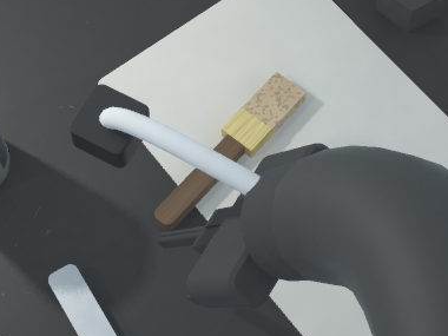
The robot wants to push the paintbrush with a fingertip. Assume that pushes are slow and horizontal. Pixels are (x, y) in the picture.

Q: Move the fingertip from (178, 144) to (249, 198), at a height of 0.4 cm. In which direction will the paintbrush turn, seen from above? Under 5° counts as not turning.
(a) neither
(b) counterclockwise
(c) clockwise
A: b
